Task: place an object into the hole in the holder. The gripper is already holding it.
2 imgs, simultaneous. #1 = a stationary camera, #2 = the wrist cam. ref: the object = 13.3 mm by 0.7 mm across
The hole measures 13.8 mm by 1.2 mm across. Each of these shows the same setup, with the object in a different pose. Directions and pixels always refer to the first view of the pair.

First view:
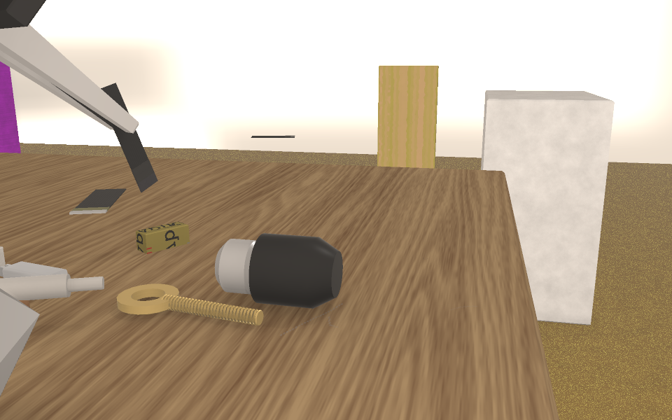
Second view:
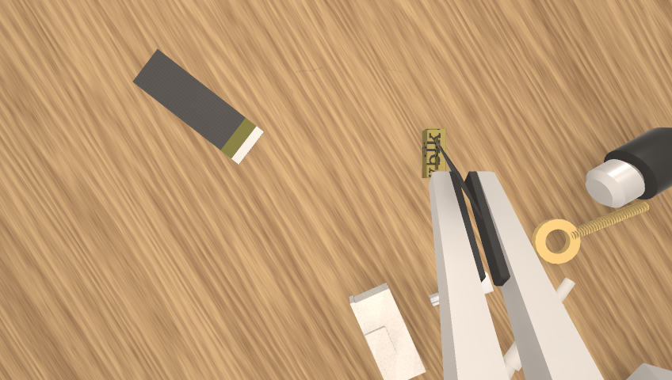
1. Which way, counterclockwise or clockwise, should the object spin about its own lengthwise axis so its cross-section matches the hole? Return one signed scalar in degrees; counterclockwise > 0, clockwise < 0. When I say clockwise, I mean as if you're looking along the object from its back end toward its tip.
-29
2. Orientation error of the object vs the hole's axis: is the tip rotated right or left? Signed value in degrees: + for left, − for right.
-18
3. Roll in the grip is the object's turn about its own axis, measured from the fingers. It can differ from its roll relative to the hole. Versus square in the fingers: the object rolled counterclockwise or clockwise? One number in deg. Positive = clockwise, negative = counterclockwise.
-30
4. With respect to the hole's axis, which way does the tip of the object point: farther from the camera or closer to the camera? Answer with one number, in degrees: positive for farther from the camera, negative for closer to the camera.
0
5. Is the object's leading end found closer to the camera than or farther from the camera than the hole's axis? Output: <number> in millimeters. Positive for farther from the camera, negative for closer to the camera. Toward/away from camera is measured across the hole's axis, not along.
-0.1
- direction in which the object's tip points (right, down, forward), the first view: [0.30, 0.90, 0.32]

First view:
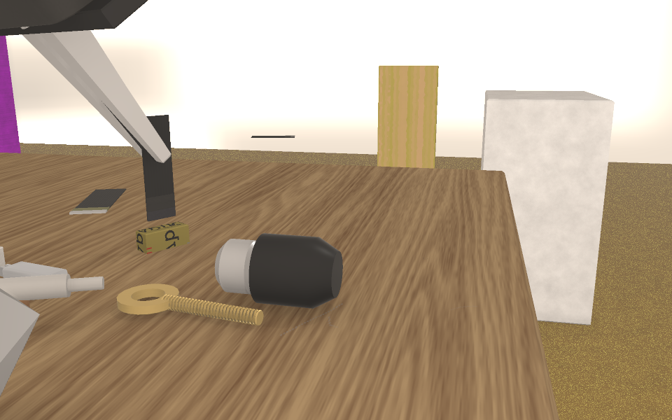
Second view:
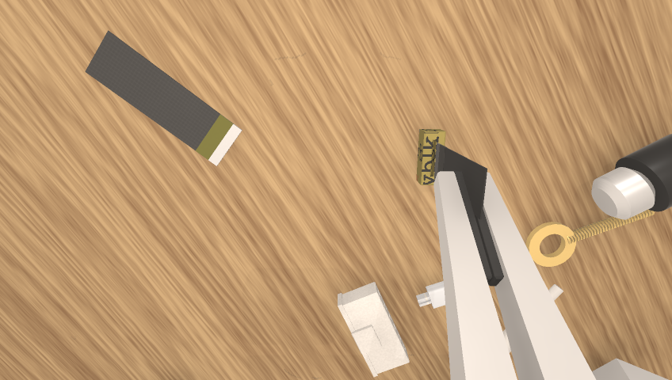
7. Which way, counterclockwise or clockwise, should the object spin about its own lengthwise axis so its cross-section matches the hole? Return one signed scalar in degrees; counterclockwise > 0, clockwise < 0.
0
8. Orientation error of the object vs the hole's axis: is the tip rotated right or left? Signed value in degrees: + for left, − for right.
0
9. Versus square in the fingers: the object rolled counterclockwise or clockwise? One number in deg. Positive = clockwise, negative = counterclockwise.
0
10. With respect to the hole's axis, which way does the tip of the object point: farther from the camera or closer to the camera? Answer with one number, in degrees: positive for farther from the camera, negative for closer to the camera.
0
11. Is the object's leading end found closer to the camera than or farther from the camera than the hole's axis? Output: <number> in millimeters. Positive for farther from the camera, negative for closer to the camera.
0.0
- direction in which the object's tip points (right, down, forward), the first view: [0.00, 0.97, 0.24]

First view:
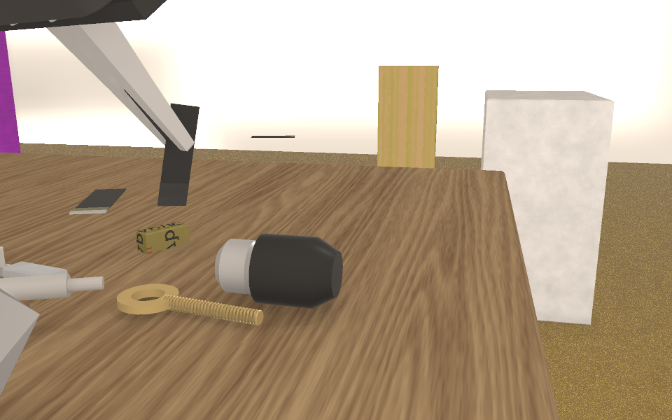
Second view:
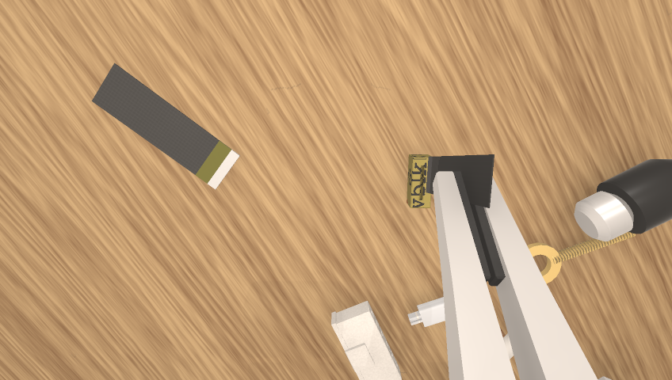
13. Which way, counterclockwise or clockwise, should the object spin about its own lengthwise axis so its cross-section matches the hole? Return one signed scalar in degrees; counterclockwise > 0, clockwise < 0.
4
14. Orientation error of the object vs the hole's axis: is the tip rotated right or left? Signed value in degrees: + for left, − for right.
11
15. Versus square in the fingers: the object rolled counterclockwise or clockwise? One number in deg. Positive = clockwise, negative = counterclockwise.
3
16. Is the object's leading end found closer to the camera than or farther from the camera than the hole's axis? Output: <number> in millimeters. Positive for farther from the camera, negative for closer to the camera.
2.8
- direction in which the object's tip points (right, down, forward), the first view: [-0.18, 0.96, 0.20]
